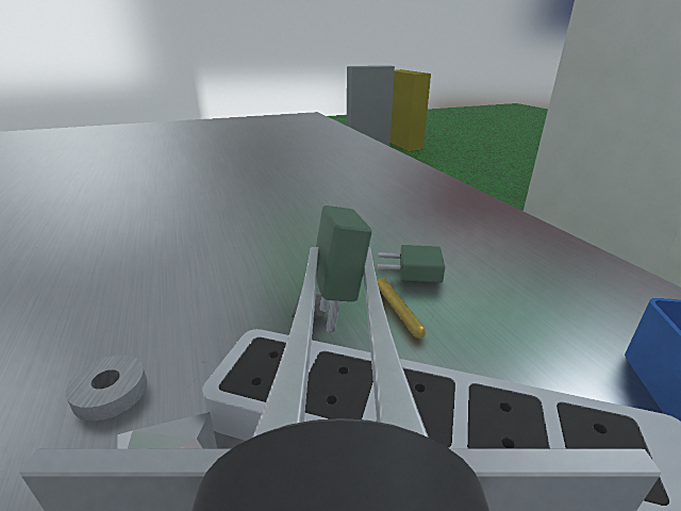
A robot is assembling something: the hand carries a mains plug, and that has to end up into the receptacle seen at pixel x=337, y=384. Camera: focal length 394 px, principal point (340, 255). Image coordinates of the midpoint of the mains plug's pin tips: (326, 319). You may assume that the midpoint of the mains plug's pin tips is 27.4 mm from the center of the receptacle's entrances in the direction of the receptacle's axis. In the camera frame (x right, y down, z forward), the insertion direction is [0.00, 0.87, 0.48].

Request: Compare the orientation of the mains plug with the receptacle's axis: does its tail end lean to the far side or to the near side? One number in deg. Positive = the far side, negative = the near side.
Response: 10
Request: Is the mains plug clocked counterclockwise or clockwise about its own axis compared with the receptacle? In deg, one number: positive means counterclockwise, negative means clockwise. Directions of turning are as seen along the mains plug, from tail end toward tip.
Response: 28
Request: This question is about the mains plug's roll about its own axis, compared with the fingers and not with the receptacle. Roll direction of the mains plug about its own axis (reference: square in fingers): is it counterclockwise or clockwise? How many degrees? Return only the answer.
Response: Counterclockwise, 12°
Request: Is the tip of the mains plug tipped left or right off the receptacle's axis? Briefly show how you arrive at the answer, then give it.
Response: Tip at (326, 319)
50 mm back along its center line: (345, 219)
If it were straight, that would be at (325, 224)
The difference has a component of 20.6 px right
At about 2.34 px/mm, that's 20.6 / 2.34 = 8.8 mm
Its tail end leans asin(8.8 / 50) = 10° that way, so its tip points left
Answer: Left
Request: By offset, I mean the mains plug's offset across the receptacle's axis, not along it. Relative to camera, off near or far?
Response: Far
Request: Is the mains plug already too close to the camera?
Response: No
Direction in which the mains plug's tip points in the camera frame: [-0.17, 0.93, 0.32]
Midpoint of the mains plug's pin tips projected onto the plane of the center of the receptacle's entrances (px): (327, 362)
